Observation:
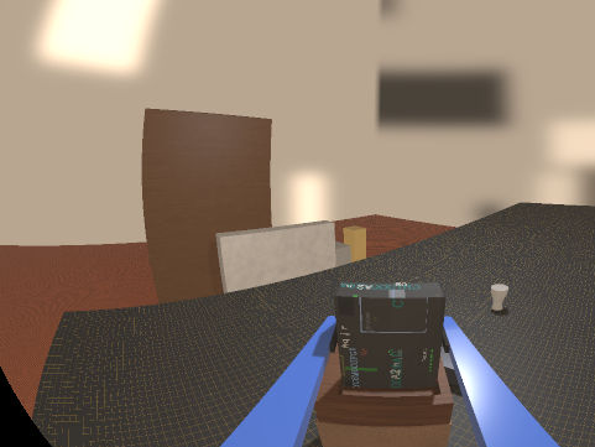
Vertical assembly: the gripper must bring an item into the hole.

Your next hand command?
It's lined up and straight, so guide it straight in.
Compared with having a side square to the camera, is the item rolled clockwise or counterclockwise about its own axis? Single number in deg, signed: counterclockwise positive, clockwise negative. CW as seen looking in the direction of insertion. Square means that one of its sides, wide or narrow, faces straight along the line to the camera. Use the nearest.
0
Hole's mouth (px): x=389, y=383
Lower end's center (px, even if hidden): x=389, y=378
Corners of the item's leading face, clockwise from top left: x=347, y=368, x=431, y=368, x=434, y=386, x=344, y=386
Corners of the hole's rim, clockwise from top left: x=343, y=369, x=435, y=369, x=441, y=394, x=337, y=394
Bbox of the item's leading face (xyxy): [344, 368, 434, 386]
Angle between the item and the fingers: 89°
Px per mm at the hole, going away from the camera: 1.1
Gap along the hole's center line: 2.6 mm
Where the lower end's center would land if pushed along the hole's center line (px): x=389, y=381
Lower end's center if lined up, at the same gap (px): x=389, y=380
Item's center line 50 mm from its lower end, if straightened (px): x=389, y=308
